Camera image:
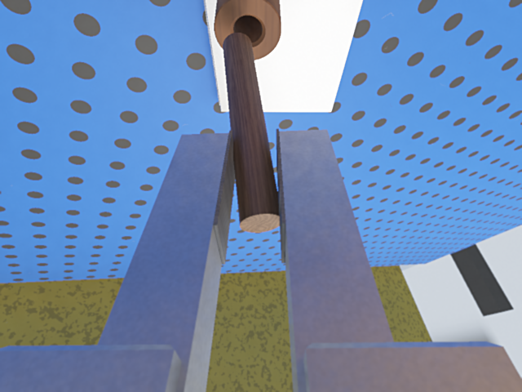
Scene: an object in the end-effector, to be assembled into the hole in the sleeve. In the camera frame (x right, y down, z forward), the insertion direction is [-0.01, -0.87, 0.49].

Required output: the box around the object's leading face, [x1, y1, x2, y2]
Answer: [222, 32, 251, 59]
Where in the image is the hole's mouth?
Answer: (247, 31)
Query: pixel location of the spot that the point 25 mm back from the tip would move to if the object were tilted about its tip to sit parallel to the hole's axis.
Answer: (234, 93)
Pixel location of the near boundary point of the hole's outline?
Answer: (248, 16)
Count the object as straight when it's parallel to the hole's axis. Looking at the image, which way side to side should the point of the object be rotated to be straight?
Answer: Right
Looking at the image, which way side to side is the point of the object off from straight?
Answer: Left
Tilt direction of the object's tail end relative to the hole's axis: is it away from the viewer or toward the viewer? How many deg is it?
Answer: 1 degree toward
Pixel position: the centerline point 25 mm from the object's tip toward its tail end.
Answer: (243, 92)
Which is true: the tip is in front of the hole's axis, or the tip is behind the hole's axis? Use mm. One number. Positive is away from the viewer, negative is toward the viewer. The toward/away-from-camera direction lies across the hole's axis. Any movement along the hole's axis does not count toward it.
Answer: +0.5
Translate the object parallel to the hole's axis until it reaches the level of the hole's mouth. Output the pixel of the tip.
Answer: (238, 32)
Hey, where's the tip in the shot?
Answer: (237, 46)
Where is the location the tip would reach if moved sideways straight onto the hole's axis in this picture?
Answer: (247, 46)
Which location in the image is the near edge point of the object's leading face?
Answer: (237, 32)
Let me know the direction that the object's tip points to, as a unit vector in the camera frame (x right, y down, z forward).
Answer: [-0.12, -0.86, 0.50]
